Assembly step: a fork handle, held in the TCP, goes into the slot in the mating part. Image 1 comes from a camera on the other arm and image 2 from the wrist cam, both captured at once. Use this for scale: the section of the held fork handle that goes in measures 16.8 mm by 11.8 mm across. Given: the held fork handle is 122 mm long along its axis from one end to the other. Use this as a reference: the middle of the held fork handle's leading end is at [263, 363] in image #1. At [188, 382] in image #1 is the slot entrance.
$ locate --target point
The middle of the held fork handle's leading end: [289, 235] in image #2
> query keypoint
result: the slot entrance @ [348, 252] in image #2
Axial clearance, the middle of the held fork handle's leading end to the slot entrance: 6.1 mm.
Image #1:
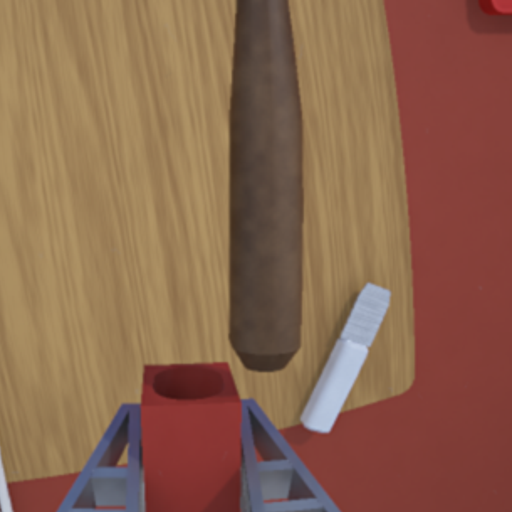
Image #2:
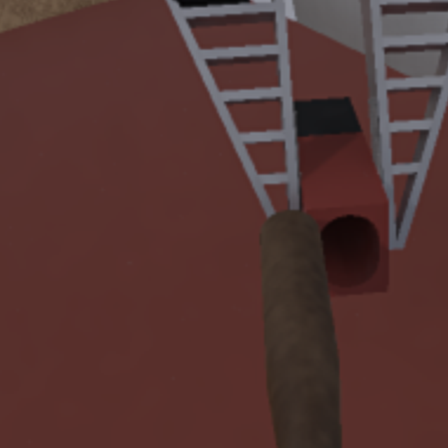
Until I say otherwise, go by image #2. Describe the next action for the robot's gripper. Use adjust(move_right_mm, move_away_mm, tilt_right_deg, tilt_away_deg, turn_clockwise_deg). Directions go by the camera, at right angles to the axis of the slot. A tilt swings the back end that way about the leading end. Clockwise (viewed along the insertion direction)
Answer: adjust(11.3, 10.9, 2, -2, -1)
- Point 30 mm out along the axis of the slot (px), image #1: [184, 224]
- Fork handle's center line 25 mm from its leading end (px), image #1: [265, 220]
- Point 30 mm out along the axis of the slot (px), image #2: [370, 337]
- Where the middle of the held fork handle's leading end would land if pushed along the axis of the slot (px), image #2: [286, 219]
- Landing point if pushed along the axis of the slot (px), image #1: [263, 396]
